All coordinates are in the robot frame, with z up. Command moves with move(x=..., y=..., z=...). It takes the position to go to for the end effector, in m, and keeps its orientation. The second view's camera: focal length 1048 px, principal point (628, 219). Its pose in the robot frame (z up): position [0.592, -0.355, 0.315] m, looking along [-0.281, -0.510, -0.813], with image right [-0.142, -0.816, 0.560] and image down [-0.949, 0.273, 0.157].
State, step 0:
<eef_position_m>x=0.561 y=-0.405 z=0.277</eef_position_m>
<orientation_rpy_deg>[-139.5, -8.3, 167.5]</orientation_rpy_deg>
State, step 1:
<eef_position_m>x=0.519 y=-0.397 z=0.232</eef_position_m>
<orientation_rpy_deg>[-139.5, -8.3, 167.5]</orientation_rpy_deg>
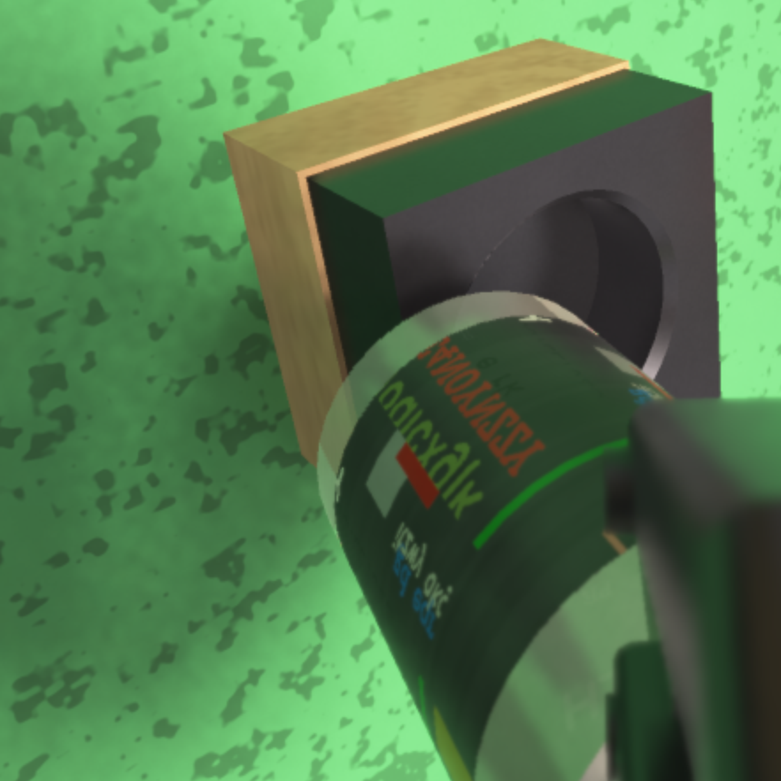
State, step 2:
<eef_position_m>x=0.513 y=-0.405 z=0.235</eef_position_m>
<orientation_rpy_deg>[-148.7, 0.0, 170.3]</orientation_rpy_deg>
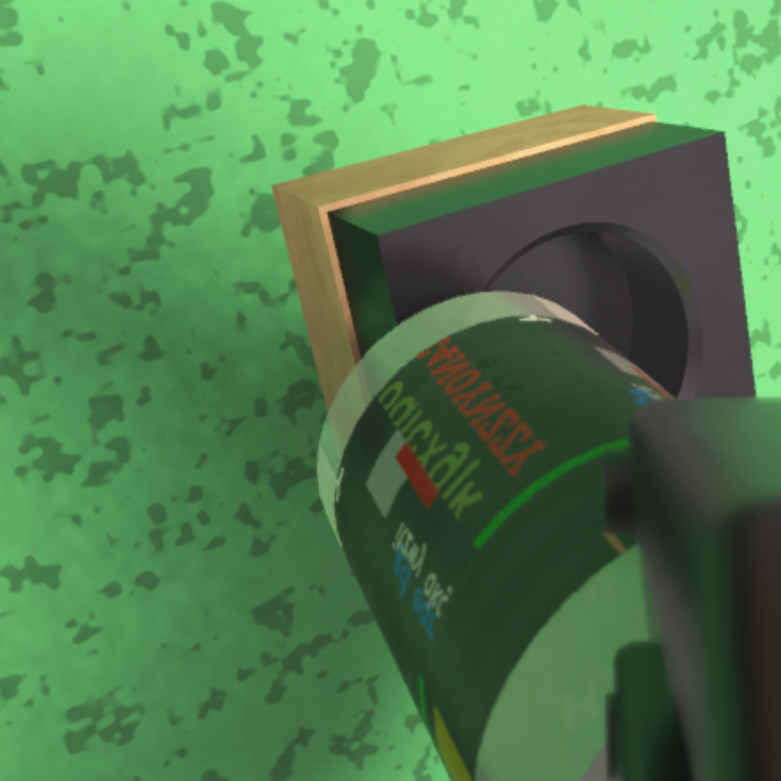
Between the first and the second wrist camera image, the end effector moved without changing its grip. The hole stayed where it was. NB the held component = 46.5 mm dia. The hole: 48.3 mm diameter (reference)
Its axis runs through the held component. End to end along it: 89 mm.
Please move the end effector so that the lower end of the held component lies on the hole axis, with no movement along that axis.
move(x=0.509, y=-0.433, z=0.235)
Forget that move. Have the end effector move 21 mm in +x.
move(x=0.534, y=-0.405, z=0.235)
